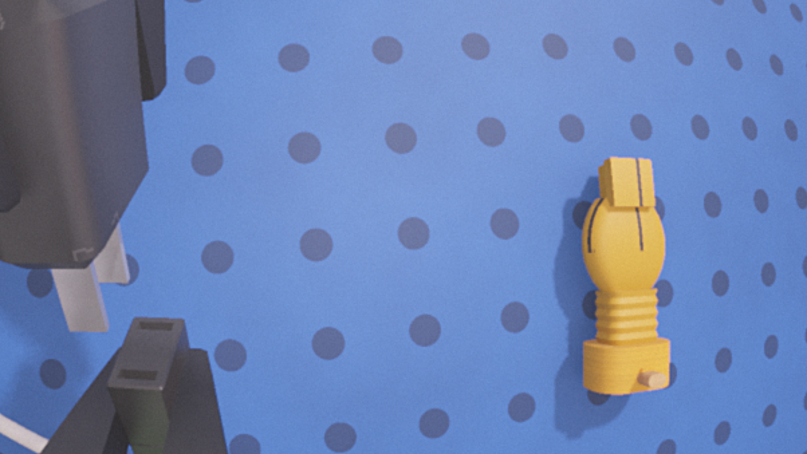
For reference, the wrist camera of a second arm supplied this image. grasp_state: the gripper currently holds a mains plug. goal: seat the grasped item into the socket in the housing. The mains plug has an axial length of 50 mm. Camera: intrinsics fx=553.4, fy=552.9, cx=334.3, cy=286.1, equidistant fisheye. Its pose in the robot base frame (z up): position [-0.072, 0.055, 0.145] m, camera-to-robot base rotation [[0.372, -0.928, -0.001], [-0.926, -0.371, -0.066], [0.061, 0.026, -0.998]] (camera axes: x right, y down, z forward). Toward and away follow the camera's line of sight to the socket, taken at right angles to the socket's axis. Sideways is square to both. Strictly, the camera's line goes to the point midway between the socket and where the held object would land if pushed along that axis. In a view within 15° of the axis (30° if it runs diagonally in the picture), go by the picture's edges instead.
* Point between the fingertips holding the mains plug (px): [76, 144]
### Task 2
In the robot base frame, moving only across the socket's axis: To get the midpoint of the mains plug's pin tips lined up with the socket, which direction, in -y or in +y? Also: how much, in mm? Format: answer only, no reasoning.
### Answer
-y, 3 mm
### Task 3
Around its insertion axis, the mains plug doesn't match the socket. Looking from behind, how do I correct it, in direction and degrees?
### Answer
Clockwise by 3°
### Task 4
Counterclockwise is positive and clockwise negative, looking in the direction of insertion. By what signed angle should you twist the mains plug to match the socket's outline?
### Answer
-3°
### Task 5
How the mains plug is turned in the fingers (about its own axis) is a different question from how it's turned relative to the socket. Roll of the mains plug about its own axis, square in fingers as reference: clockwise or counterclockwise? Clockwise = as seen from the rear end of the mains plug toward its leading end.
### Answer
Counterclockwise
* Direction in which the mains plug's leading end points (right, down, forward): [-0.05, 0.81, 0.59]
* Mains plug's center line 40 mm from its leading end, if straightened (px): [45, 59]
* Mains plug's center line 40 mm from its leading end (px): [54, 57]
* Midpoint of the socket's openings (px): [146, 349]
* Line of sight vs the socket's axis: 49 degrees
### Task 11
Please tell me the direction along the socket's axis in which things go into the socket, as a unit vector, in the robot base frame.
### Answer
[-0.75, -0.32, -0.58]
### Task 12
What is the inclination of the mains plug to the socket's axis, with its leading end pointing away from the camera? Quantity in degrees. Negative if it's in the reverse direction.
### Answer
0
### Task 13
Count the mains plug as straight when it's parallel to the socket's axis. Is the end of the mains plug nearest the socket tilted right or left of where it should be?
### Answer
left
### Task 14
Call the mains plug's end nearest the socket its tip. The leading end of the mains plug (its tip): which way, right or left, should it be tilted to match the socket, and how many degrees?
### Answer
Right, 2°
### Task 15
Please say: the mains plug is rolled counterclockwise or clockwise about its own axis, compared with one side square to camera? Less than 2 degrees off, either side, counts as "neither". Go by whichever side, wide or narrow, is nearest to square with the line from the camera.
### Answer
Clockwise
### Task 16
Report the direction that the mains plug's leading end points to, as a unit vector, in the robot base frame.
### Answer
[-0.77, -0.29, -0.57]
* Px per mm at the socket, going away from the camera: 3.7
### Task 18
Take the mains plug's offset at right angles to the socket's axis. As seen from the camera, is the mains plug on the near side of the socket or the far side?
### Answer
near
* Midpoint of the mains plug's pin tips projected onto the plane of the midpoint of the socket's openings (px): [119, 361]
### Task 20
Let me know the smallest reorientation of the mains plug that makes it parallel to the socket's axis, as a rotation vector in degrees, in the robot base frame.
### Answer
[-1, -1, 1]
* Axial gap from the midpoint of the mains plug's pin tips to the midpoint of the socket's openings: 13 mm
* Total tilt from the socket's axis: 2 degrees
